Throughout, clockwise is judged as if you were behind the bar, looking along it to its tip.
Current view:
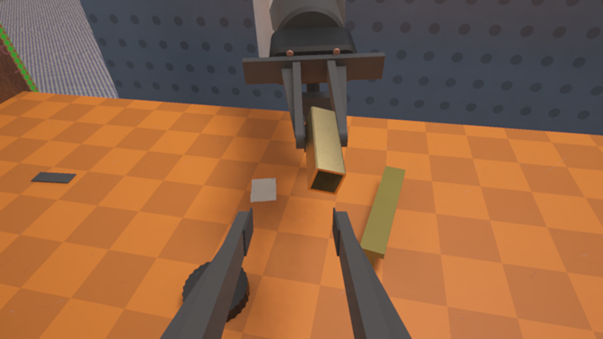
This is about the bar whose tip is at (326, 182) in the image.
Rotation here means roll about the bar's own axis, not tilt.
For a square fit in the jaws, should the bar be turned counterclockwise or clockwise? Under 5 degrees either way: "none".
Clockwise
